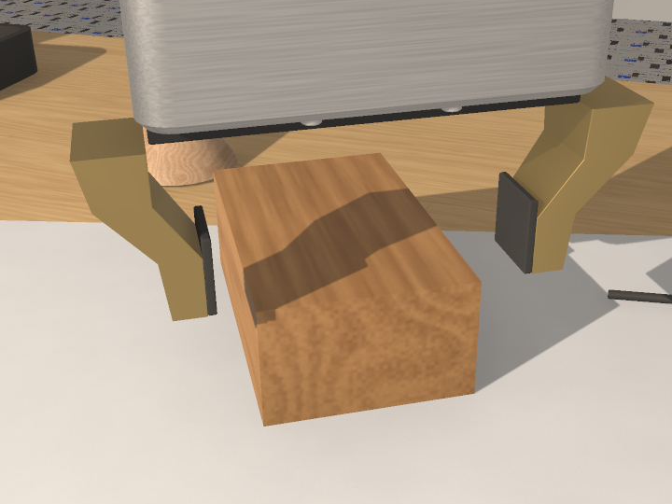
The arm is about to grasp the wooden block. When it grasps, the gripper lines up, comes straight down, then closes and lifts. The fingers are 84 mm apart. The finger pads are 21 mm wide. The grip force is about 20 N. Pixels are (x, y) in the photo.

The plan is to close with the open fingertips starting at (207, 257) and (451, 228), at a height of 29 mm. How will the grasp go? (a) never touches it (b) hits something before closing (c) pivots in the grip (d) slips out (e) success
e
